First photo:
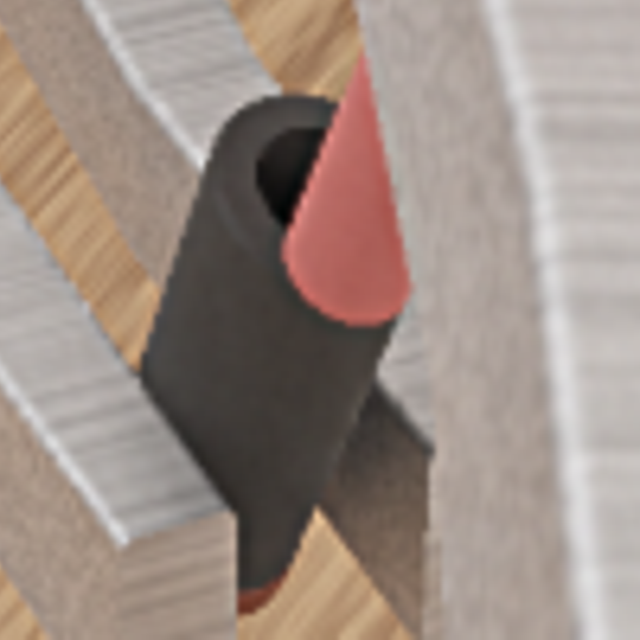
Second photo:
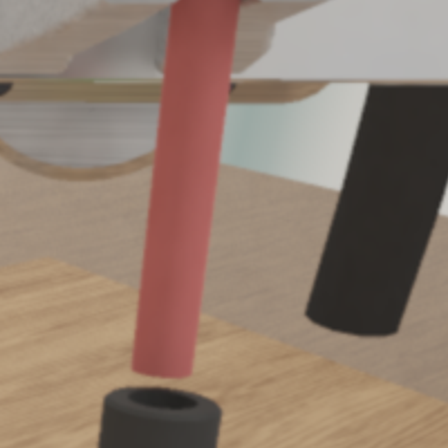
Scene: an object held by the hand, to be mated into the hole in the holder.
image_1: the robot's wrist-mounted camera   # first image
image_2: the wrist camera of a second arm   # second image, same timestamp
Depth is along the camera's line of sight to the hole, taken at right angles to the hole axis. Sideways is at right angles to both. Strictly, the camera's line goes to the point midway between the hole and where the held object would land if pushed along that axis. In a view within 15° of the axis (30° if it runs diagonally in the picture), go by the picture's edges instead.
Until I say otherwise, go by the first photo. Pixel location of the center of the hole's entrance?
(322, 186)

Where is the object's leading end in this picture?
(348, 264)

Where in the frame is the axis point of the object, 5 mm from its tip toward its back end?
(376, 198)

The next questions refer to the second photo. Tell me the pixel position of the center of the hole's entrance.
(162, 399)

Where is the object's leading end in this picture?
(161, 371)

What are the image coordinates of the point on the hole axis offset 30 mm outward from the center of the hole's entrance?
(212, 32)

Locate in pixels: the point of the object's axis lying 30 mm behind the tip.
(203, 16)

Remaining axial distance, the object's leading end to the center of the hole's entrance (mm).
1 mm

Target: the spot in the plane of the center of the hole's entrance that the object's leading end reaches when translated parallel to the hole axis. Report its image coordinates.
(159, 386)

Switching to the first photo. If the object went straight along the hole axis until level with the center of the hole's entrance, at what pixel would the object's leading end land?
(340, 283)

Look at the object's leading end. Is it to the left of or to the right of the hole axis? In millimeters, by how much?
Right, 2 mm

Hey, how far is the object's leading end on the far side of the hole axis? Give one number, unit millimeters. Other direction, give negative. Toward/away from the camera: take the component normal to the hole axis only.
-4

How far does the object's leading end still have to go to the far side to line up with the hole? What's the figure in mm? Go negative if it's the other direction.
4
